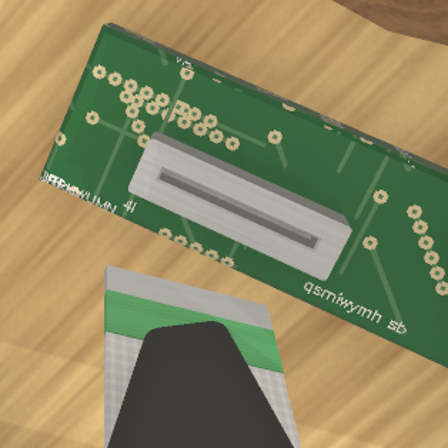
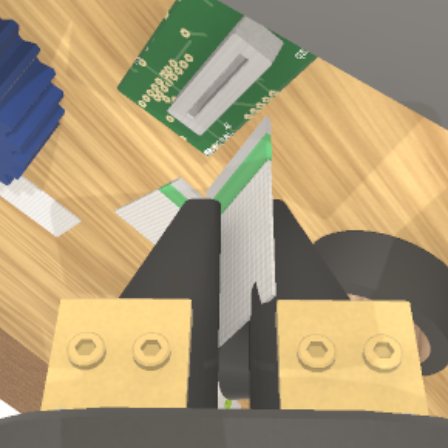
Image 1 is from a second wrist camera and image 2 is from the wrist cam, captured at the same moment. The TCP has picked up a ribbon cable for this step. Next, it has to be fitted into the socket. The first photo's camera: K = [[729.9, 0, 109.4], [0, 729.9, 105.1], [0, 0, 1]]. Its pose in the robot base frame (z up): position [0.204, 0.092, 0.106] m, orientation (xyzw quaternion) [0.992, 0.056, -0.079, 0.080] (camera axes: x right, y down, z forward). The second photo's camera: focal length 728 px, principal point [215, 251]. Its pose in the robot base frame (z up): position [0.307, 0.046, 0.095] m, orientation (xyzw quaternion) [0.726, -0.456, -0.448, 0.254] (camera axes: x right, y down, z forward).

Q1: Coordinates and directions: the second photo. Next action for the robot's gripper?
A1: Swing the ribbon cable's back end 20° to the left and 15° further from the camera, pivoting on its leading end. Shift the ribbon cable 9.2 mm to the left and 3.8 mm nearer to the camera. Then slide it straight in.
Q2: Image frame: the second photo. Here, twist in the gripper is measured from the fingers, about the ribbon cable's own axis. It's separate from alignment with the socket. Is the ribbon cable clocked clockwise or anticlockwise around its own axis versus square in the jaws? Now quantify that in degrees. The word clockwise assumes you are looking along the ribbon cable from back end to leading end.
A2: Clockwise, 29°
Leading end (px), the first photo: [187, 288]
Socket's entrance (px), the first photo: [237, 209]
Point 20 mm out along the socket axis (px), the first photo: [238, 266]
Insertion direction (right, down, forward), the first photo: [0.17, -0.15, 0.97]
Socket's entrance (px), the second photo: [215, 89]
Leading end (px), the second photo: [236, 156]
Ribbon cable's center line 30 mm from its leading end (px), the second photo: [236, 298]
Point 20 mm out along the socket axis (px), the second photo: [163, 172]
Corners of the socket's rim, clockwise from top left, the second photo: [240, 55], [247, 60], [193, 118], [186, 114]
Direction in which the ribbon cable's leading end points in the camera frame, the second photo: [0.02, -0.79, 0.61]
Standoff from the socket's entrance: 7.1 mm
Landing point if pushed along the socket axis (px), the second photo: [252, 128]
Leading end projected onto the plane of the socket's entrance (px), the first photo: [190, 266]
